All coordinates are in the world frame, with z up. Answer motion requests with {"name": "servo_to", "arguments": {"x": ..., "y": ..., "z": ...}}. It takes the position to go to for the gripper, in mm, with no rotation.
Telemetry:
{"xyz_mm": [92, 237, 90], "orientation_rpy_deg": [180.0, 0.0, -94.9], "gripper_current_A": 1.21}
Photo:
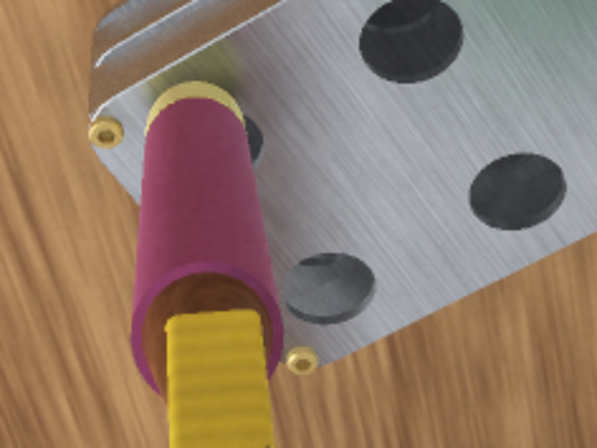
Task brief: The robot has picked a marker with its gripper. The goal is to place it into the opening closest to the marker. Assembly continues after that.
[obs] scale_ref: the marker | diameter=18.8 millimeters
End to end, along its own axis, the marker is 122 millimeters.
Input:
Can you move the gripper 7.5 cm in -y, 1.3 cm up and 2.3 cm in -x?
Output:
{"name": "servo_to", "arguments": {"x": 69, "y": 162, "z": 103}}

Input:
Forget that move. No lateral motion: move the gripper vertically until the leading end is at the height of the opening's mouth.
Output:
{"name": "servo_to", "arguments": {"x": 92, "y": 237, "z": 87}}
